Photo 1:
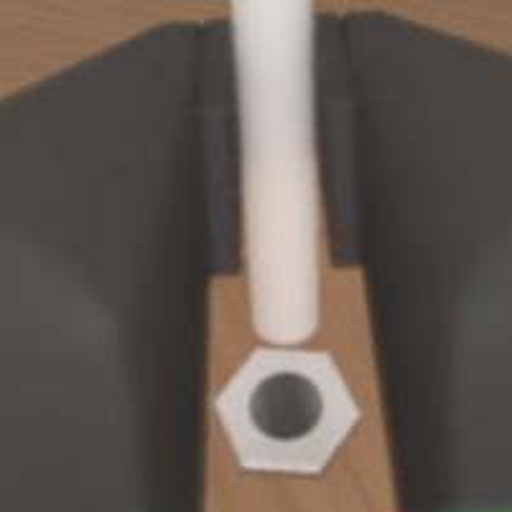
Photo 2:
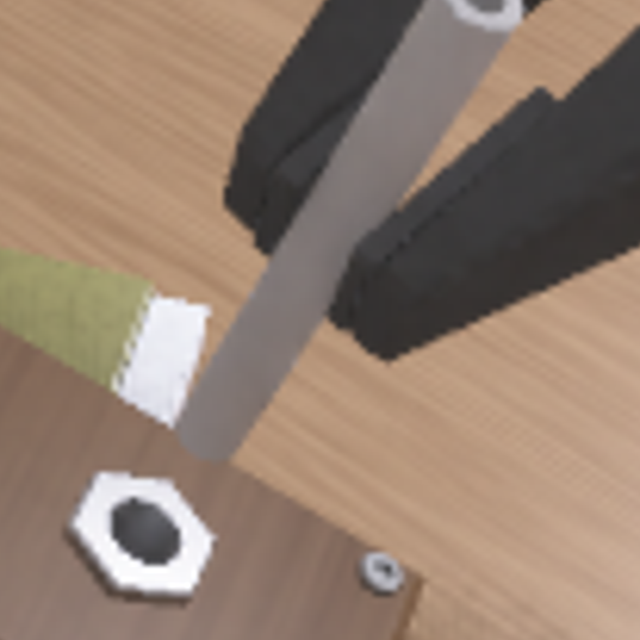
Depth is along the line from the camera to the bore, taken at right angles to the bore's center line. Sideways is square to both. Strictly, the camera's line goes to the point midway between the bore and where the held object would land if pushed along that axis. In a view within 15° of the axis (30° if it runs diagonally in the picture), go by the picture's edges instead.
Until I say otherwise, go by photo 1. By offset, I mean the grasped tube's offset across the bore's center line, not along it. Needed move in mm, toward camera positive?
1 mm
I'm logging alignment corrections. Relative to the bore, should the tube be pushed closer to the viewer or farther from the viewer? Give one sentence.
It should be pushed closer to the viewer.
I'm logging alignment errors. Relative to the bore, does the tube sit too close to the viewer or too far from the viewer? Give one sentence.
It sits too far from the viewer.
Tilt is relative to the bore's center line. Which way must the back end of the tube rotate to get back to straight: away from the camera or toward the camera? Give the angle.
Toward the camera, 8°
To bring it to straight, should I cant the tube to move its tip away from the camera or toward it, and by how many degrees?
Tip away from the camera, 8°
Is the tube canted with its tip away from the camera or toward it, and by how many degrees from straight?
Tip toward the camera, 8°
